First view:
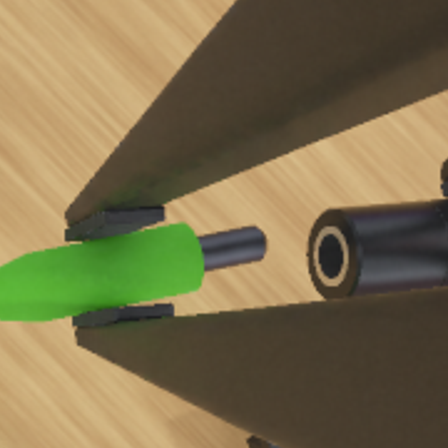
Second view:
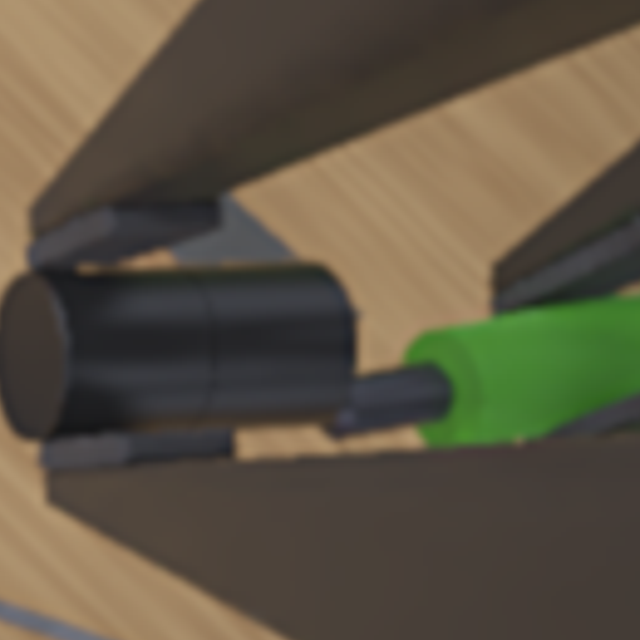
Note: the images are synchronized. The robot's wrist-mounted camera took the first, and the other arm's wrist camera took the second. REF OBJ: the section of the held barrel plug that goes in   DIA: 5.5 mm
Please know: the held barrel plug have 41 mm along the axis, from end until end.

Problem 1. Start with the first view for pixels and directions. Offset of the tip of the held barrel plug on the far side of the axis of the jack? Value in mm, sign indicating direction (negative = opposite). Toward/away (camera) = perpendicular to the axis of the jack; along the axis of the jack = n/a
8.6
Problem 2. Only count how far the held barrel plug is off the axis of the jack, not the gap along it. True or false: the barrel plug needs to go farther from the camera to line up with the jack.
False
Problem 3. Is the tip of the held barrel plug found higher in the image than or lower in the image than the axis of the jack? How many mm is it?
Higher, 2.8 mm
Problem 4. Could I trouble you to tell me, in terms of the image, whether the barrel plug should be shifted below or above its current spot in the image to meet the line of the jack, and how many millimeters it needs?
Below, 2.8 mm
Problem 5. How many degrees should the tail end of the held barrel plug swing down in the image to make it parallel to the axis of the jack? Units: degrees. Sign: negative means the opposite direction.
-7
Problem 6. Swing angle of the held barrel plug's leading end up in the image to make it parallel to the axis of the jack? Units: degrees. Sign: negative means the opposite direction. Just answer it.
-7
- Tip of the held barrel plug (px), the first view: (260, 242)
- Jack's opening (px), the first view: (330, 256)
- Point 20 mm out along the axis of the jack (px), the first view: (186, 268)
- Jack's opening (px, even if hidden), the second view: (312, 343)
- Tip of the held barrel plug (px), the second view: (323, 411)
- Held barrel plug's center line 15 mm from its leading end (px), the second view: (481, 382)
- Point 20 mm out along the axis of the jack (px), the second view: (540, 333)
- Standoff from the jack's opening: 5.4 mm
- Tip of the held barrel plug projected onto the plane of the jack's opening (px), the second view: (264, 414)
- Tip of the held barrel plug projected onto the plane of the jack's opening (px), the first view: (297, 239)
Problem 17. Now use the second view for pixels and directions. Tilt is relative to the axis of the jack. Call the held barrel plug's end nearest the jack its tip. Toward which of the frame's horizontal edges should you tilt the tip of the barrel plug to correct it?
Toward the top edge
